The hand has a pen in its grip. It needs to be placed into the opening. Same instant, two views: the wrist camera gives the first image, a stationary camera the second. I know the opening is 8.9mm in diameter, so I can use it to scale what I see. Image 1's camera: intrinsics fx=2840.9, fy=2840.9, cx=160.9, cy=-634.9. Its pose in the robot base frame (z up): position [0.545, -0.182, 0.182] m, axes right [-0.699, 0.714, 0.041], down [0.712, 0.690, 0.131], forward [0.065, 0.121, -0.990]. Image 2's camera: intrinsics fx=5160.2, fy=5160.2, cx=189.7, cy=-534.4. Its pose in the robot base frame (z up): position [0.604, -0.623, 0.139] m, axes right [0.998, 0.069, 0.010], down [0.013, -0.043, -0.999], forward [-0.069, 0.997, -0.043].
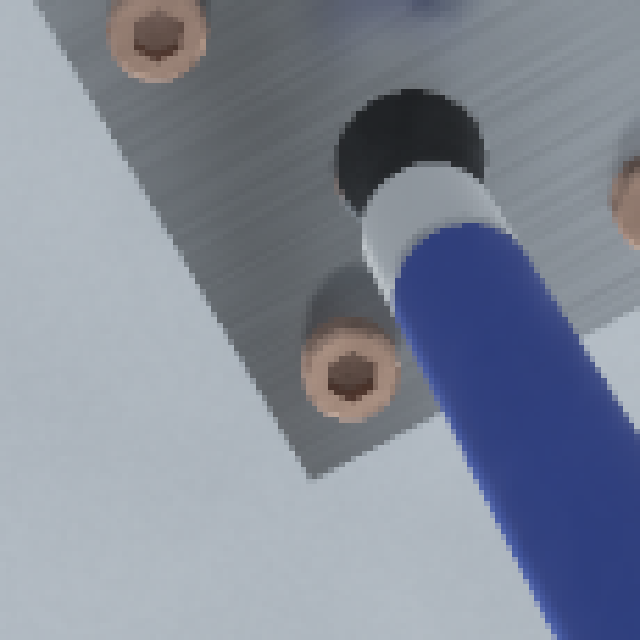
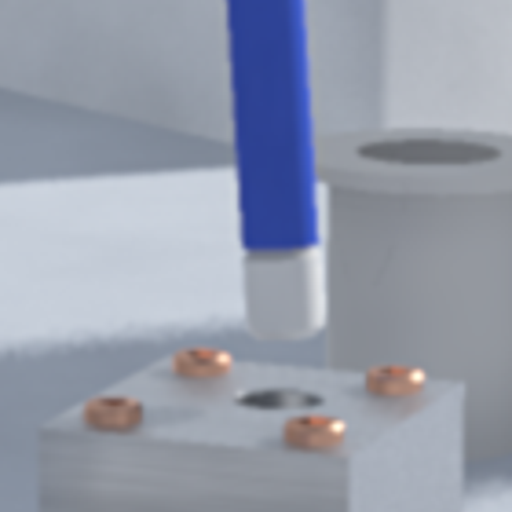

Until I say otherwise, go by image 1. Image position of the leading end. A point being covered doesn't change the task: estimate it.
x=424, y=222

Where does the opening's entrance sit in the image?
x=411, y=163

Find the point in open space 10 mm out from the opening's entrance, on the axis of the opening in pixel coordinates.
x=434, y=238

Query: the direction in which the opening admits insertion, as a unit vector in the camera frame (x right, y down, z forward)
[-0.04, -0.13, 0.99]

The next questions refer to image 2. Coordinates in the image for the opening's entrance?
x=278, y=399

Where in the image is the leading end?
x=285, y=336

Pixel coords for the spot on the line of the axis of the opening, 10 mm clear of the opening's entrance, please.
x=279, y=298

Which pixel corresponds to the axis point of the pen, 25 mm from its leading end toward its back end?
x=270, y=82

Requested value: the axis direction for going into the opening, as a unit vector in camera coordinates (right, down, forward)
[-0.01, 1.00, 0.04]

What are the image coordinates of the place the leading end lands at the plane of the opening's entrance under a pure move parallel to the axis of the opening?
x=285, y=398

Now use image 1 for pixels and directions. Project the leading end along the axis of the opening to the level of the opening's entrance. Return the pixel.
x=410, y=176

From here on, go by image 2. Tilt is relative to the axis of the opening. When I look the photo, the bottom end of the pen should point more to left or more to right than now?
left

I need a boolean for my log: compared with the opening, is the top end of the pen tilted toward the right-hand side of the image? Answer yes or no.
no

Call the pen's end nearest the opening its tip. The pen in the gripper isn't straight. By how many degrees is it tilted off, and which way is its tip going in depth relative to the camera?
5°, tip toward the camera

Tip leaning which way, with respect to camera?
Toward the camera.

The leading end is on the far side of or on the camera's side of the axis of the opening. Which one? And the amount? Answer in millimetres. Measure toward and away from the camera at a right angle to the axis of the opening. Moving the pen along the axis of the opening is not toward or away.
Far side, 1 mm

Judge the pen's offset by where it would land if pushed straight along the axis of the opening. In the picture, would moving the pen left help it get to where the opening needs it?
Yes

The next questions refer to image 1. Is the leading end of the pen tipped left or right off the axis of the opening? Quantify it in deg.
Left, 6°
